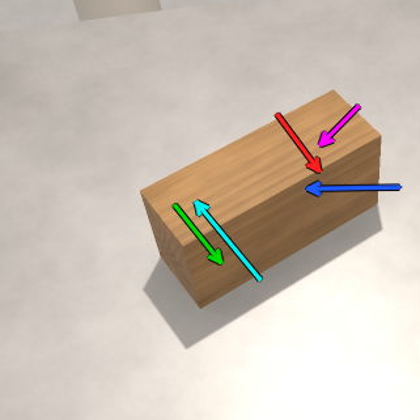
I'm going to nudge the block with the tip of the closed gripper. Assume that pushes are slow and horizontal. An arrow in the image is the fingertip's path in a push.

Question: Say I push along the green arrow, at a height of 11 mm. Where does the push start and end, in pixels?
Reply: From (175, 205) to (220, 261)

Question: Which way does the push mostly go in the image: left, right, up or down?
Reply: down

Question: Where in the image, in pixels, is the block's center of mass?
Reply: (267, 197)

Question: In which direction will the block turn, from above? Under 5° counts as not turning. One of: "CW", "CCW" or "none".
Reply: CCW
